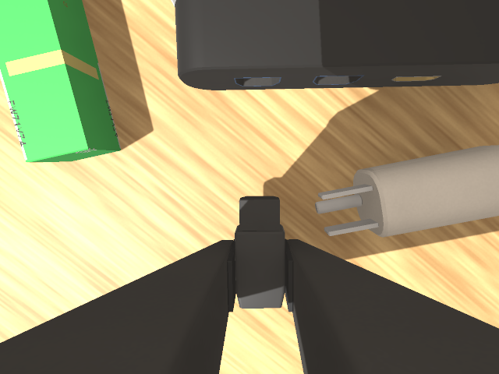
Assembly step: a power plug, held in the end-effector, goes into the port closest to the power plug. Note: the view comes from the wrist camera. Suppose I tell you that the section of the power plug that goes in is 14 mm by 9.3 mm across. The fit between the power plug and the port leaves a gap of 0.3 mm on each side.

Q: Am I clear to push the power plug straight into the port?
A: Yes. It's lined up and straight, so guide it straight in.

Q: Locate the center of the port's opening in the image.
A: (257, 82)

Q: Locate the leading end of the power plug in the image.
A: (259, 197)

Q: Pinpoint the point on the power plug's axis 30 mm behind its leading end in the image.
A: (260, 277)

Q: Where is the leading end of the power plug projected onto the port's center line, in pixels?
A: (259, 197)

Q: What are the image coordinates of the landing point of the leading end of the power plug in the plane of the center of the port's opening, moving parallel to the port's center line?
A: (257, 82)
